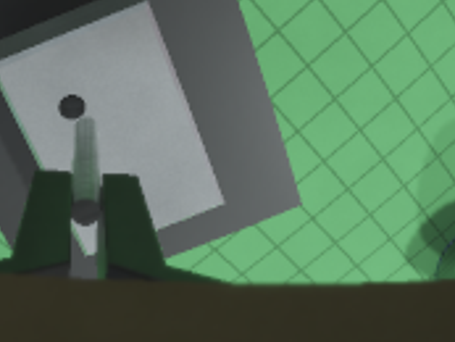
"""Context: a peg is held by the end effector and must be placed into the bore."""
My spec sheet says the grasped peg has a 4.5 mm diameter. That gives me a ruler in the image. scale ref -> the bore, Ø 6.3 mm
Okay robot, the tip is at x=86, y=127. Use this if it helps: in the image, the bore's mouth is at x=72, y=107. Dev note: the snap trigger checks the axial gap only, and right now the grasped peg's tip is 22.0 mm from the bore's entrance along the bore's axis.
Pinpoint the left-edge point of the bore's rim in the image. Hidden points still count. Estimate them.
x=58, y=109
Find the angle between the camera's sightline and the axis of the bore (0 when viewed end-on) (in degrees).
24.5
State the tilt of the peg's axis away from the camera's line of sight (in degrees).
19.1
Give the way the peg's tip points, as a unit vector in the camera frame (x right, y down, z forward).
[0.01, -0.26, 0.97]
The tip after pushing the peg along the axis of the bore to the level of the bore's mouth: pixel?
x=80, y=84
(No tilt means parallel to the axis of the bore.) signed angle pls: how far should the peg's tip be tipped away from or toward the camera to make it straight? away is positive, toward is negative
-7.3°
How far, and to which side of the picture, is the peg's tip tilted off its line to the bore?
3.0° to the right
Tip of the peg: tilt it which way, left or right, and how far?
3.0° to the left
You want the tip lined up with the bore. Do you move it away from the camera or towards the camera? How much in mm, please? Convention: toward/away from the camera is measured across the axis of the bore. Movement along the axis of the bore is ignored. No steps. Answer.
5.3 mm away
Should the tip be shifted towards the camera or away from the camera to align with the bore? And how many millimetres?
5.3 mm away
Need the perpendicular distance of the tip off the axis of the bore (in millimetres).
5.9
